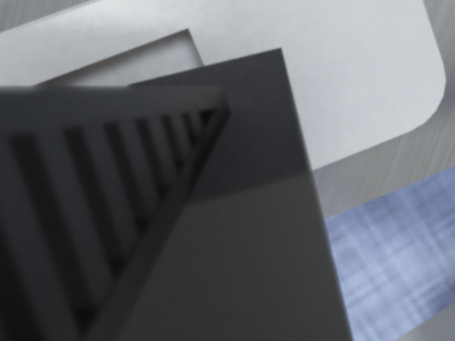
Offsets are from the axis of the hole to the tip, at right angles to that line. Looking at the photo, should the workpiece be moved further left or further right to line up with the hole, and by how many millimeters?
Further left, 13.4 mm
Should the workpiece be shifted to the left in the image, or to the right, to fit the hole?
It should be shifted to the left.
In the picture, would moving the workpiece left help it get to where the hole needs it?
Yes
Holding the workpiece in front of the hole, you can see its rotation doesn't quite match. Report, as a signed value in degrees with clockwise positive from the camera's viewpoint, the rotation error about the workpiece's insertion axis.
+7 degrees
